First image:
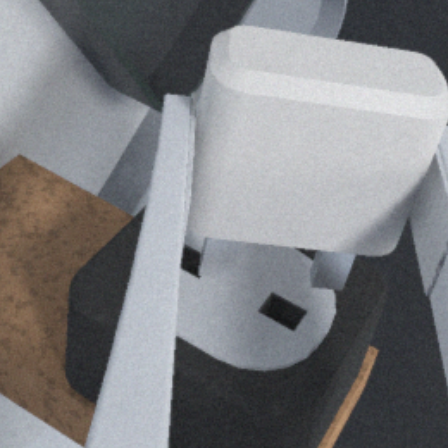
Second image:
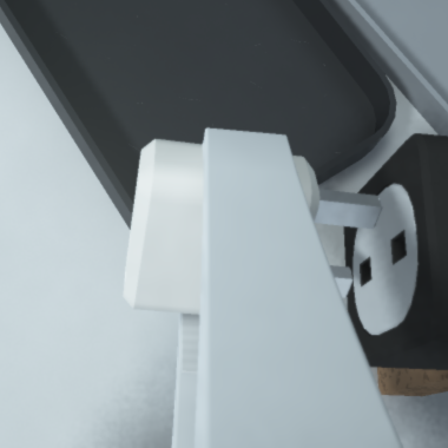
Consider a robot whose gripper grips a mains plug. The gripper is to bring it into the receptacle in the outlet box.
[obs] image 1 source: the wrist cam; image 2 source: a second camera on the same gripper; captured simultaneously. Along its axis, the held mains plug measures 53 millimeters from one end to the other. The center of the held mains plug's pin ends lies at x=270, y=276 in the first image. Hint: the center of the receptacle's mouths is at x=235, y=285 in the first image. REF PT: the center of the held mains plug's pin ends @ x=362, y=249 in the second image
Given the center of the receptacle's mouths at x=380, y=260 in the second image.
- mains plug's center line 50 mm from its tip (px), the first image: x=332, y=74
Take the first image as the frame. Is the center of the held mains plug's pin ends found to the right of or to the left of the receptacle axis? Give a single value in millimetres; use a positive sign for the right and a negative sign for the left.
6.4
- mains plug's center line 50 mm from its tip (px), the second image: x=144, y=227
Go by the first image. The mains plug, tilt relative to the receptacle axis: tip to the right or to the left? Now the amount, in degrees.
left, 2.0°
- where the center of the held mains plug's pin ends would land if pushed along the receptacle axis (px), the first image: x=265, y=299
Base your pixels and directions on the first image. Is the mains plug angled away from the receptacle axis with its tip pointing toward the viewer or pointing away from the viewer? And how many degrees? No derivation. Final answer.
toward, 0.7°
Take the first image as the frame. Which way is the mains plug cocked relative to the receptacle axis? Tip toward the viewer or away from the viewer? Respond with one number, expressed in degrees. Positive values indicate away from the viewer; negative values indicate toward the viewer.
-0.7
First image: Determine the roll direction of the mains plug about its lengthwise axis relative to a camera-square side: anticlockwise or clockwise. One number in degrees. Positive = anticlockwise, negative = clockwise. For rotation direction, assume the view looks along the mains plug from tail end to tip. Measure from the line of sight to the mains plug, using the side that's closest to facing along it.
14.8
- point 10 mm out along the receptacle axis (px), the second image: x=340, y=257
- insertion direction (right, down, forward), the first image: [-0.19, 0.80, 0.57]
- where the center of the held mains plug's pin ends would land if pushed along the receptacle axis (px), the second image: x=391, y=250
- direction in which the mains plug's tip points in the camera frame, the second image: [0.98, 0.12, 0.16]
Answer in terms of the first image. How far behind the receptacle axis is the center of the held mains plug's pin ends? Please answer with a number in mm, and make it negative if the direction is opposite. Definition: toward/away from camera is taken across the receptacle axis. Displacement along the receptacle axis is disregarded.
-1.8
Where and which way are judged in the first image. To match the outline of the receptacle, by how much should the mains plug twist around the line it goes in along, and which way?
Clockwise, 30.7°.
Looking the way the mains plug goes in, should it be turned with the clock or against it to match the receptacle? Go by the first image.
With it
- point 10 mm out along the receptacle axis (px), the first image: x=243, y=251
